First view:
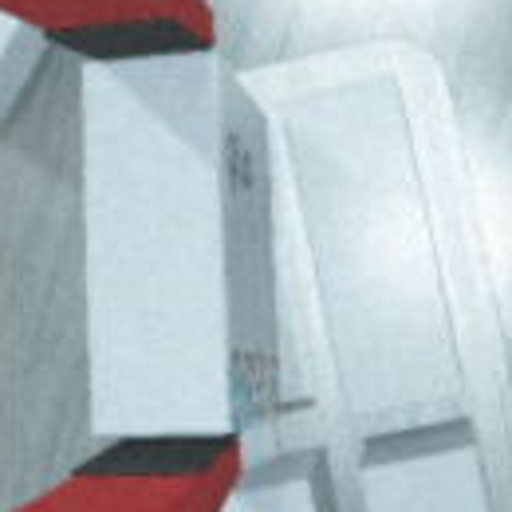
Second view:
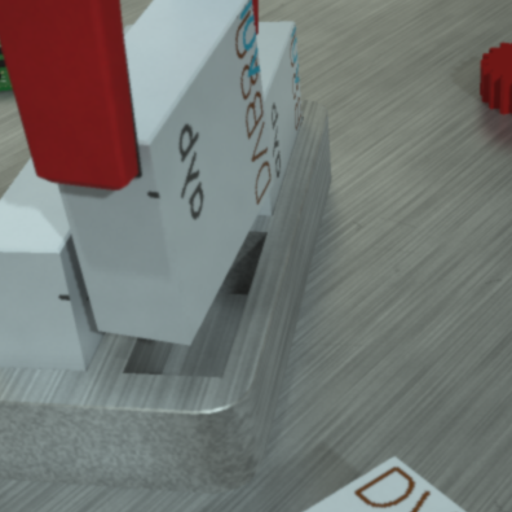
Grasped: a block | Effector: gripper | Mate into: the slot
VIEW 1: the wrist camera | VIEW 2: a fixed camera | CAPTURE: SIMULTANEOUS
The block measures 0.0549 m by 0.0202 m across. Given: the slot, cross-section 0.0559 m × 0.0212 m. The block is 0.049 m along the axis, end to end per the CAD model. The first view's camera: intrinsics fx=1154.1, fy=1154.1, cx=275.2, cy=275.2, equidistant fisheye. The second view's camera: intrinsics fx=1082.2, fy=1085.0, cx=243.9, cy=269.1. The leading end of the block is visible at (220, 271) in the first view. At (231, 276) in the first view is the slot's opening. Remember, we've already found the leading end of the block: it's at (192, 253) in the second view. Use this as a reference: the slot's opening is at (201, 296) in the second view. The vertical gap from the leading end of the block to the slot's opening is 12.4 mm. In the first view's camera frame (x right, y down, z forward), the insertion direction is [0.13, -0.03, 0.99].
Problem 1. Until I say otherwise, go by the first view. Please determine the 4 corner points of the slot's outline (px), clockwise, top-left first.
(149, 148), (254, 123), (315, 406), (210, 427)
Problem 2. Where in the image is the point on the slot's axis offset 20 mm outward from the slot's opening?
(213, 280)
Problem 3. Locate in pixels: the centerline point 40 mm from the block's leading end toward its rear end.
(167, 248)
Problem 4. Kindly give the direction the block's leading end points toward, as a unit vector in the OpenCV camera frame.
[0.15, 0.08, 0.99]
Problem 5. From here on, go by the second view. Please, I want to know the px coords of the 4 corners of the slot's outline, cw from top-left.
(184, 230), (267, 231), (222, 377), (122, 373)
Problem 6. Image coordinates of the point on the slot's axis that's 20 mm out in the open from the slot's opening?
(190, 220)
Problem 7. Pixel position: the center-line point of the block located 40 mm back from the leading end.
(162, 95)
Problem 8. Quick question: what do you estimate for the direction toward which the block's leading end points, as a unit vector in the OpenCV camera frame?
[0.11, 0.76, 0.64]
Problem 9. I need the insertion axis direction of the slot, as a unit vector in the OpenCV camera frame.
[0.09, 0.83, 0.55]
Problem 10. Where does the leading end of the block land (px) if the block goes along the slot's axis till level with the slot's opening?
(198, 300)
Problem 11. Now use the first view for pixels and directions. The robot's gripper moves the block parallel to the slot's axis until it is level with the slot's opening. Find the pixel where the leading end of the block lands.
(231, 269)
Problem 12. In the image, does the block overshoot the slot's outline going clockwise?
Yes.
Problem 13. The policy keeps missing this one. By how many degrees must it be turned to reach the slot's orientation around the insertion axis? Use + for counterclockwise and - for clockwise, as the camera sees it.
8.9°
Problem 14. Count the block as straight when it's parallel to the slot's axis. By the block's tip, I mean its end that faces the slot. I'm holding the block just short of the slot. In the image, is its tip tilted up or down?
Down
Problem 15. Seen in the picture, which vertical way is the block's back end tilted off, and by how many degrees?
Up, 6.6°
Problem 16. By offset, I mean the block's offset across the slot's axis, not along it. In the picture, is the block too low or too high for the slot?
It's too high in the picture.
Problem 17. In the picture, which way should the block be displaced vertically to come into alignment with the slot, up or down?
Down
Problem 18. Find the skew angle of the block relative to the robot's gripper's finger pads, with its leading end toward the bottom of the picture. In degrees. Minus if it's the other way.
+7.0
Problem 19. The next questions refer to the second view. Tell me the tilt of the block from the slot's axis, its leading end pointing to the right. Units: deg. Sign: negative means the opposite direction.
+2.0
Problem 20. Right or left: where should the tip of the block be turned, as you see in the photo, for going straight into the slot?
left
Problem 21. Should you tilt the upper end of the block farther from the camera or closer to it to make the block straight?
farther
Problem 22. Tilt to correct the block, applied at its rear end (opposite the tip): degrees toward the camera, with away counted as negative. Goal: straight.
-6.5°
